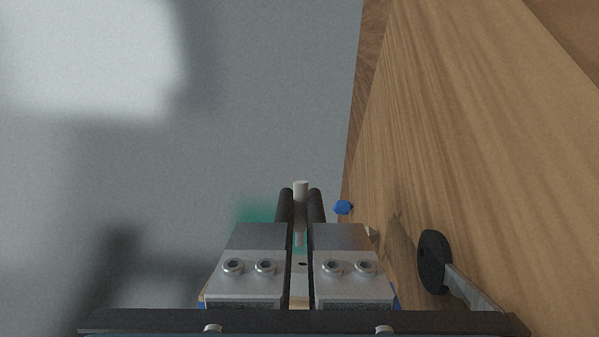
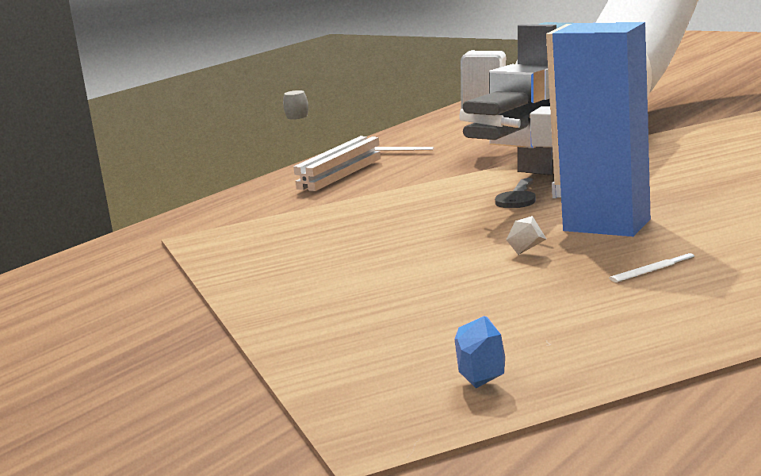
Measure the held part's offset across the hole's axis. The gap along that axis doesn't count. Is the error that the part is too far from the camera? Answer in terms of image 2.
No
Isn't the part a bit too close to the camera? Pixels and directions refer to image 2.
Yes
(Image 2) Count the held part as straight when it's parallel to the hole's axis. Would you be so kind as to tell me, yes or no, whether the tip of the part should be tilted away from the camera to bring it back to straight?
Yes
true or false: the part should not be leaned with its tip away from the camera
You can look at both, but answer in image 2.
false
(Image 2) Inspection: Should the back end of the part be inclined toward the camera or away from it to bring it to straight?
The back end should be inclined 21° toward the camera.
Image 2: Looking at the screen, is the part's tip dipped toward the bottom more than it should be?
Yes
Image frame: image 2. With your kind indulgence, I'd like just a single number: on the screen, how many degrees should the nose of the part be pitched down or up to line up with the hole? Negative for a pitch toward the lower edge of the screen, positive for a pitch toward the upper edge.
+5°
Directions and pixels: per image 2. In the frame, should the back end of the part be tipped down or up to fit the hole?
down
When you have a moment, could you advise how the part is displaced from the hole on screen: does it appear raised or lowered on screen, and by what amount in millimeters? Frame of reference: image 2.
Raised, 1.1 mm
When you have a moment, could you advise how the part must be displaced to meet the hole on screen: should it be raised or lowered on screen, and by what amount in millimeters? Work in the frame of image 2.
Lowered, 1.1 mm
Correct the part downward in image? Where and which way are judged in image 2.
Yes
